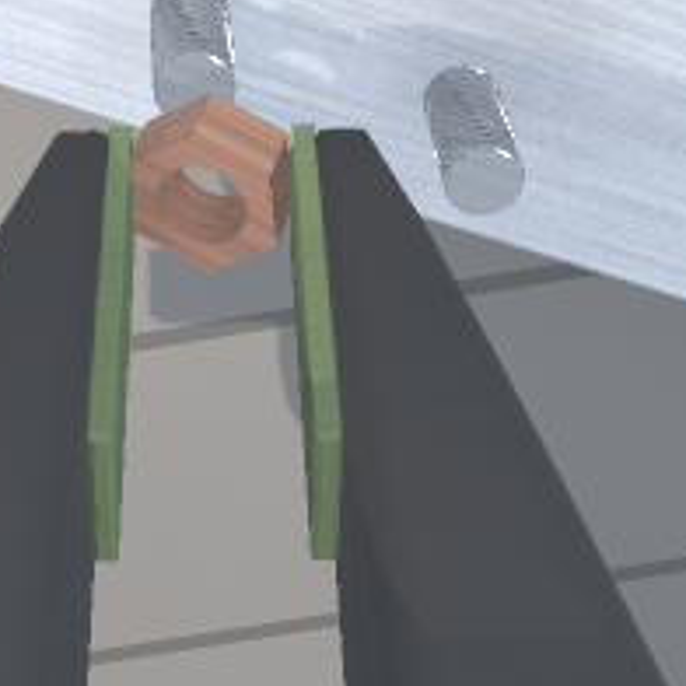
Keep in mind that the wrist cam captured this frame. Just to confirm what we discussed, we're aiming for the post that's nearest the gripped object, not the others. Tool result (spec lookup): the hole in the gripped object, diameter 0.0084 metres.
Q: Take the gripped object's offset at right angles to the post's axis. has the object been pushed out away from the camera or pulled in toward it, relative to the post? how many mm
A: pushed out away from the camera, 1.0 mm
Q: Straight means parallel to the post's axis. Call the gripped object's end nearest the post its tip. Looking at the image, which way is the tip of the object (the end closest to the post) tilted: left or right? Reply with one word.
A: right
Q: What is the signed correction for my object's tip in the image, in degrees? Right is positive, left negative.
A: -18.0°
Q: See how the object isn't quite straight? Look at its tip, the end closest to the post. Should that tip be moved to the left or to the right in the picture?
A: Left
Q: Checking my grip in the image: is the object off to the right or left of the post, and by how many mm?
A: Right, 2.1 mm
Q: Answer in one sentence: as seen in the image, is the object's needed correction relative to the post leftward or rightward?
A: Its needed correction is leftward.
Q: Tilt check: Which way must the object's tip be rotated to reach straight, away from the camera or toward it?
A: The tip must be rotated 5.3° away from the camera.
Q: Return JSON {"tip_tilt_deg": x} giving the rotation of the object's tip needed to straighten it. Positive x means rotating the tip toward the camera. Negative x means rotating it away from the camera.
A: {"tip_tilt_deg": -5.3}
